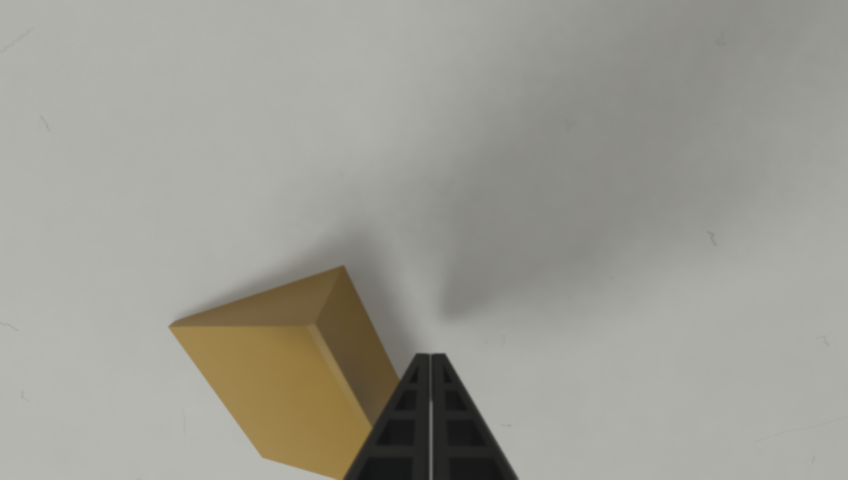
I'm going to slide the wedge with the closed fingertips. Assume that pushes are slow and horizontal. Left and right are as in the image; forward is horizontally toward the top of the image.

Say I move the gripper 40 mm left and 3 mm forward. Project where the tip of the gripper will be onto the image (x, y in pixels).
(272, 358)

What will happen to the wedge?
It slides, and turns counterclockwise by about 35° (seen from above).
